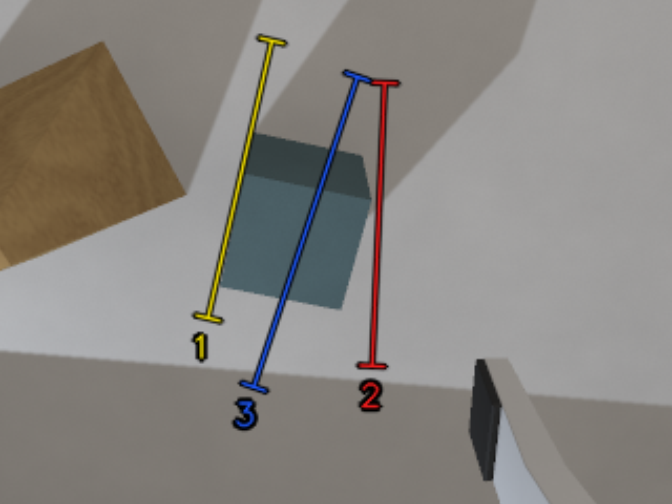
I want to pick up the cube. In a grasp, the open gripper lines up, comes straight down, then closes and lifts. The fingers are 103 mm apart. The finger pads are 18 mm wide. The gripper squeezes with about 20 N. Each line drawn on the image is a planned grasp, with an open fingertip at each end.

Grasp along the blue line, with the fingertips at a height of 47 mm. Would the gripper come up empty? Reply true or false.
true
